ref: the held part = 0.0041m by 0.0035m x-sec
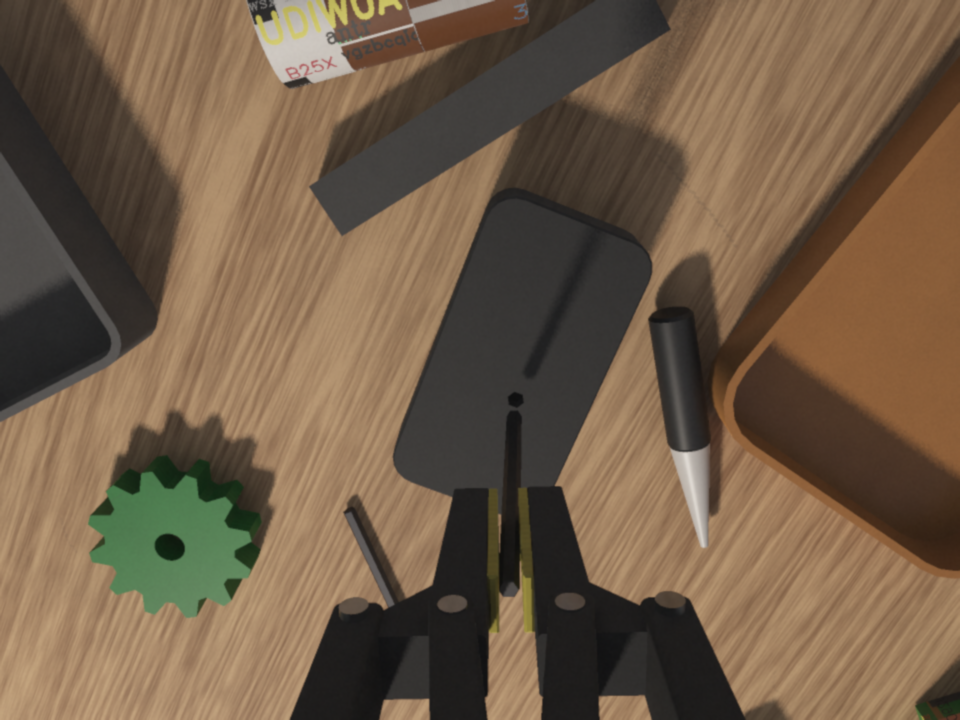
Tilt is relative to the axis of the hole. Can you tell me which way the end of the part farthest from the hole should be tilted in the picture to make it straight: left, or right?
Right

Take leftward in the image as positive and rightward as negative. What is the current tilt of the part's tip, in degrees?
-2°

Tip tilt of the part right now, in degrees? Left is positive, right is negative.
-2°

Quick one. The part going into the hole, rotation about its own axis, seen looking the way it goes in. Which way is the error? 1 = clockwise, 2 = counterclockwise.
2

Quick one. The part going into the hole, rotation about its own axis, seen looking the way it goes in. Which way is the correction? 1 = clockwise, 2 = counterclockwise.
1

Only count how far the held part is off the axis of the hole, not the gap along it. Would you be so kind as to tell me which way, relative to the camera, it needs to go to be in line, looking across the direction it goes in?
Toward the camera
